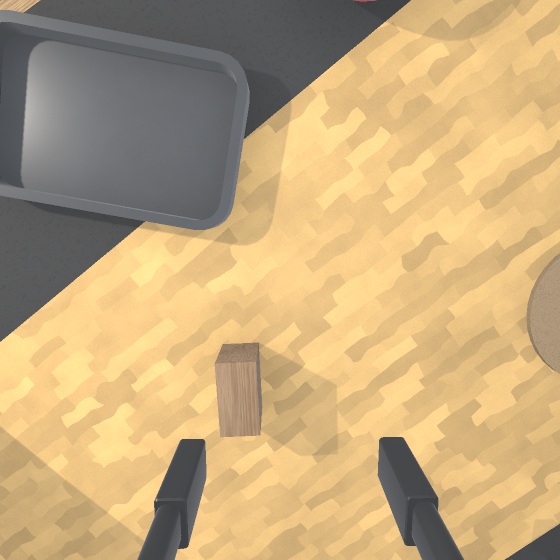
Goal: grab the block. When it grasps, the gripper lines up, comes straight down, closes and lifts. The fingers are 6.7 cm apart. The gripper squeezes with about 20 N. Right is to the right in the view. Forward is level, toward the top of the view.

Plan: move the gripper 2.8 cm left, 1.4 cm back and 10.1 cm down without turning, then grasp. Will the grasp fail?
No

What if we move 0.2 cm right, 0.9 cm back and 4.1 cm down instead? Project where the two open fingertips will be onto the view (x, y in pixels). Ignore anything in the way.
(225, 424) and (359, 423)

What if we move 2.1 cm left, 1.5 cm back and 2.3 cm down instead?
(170, 458) and (318, 457)

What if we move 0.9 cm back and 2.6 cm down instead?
(216, 442) and (362, 441)

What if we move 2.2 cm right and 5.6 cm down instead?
(265, 394) and (391, 393)
